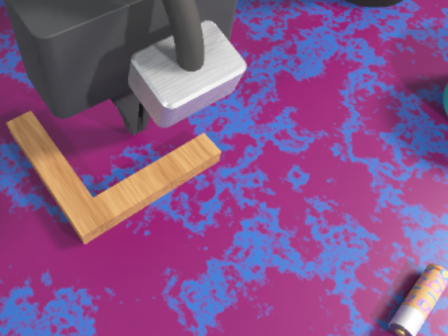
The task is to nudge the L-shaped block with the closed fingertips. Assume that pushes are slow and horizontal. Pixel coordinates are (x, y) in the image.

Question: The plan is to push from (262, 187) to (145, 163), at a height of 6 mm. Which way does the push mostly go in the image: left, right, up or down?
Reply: left

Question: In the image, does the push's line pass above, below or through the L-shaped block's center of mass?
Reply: Above it

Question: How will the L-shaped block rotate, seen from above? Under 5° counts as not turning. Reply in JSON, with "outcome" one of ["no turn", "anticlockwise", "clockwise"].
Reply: {"outcome": "anticlockwise"}
